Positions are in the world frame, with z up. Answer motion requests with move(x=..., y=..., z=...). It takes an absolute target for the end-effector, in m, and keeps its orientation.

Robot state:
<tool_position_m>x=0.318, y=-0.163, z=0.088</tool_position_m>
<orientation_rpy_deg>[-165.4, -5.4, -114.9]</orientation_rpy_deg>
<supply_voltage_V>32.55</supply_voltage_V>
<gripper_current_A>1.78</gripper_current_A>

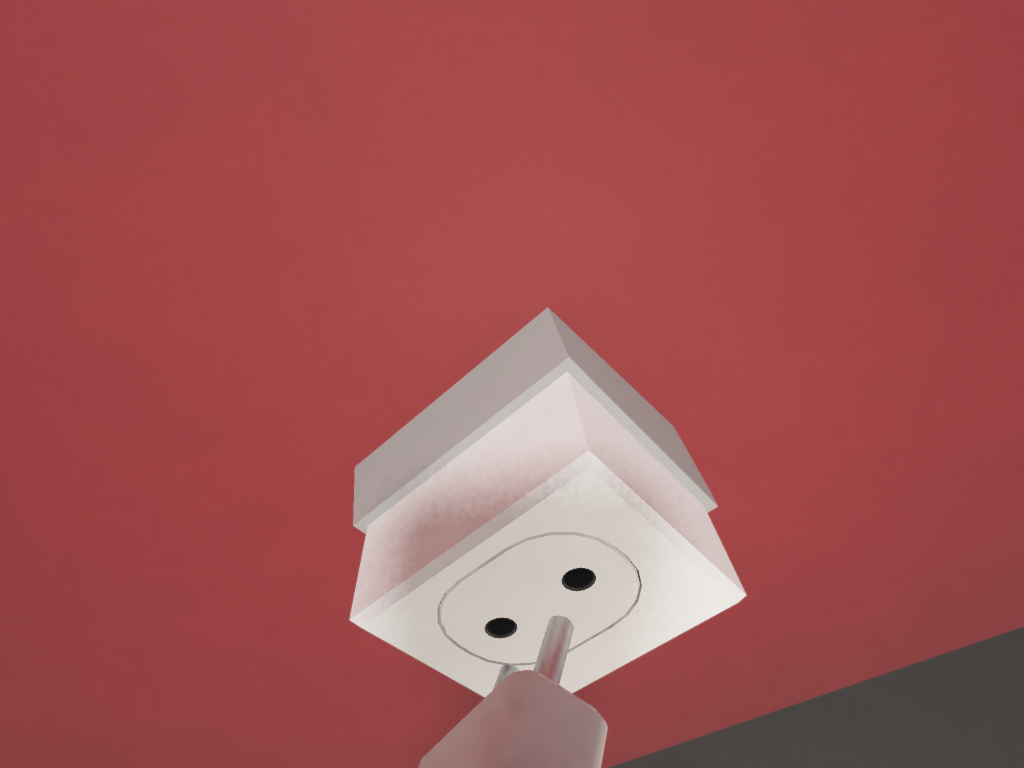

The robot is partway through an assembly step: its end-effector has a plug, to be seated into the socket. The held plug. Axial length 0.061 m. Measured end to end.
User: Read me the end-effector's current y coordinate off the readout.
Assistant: -0.163
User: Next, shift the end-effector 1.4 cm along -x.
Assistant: move(x=0.304, y=-0.163, z=0.088)
